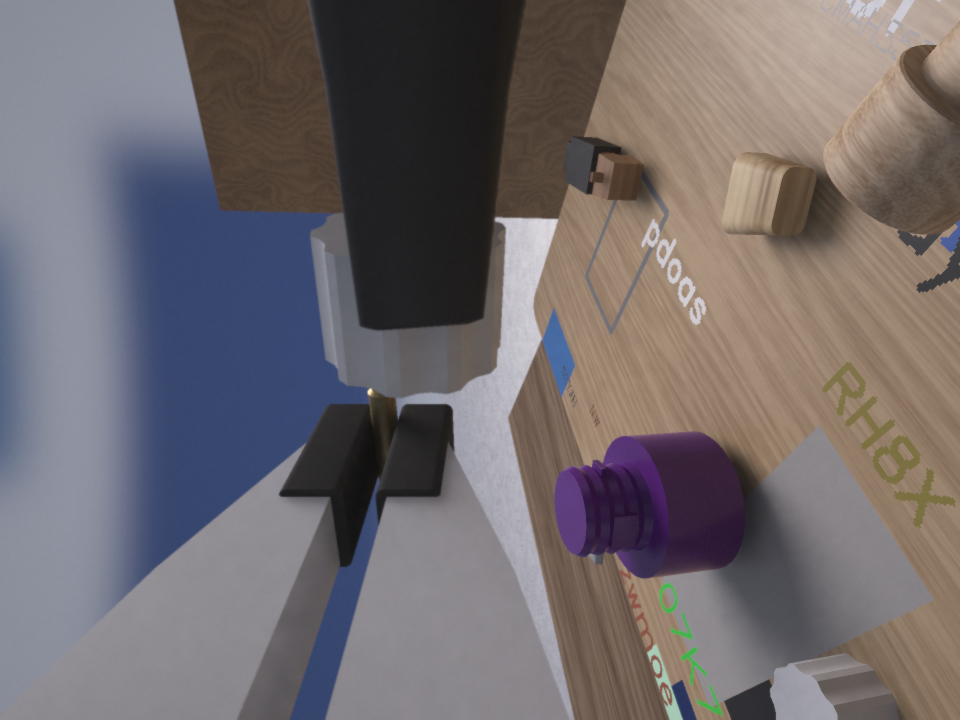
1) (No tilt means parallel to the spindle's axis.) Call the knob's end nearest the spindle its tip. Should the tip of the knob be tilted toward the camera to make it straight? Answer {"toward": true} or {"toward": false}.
{"toward": true}
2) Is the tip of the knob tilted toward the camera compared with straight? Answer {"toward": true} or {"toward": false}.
{"toward": false}
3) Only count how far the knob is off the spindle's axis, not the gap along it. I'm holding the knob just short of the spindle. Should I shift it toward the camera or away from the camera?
I should shift it away from the camera.
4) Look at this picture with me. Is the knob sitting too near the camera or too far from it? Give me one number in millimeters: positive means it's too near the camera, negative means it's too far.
+7.5 mm
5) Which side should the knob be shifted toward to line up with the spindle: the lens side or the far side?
the far side
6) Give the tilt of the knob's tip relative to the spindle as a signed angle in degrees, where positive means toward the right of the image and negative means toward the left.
-2.0°
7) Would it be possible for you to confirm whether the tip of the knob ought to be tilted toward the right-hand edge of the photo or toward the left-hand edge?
It ought to be tilted toward the right-hand edge.
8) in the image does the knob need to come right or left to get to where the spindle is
left
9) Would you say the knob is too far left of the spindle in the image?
No
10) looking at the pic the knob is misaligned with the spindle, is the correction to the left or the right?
to the left
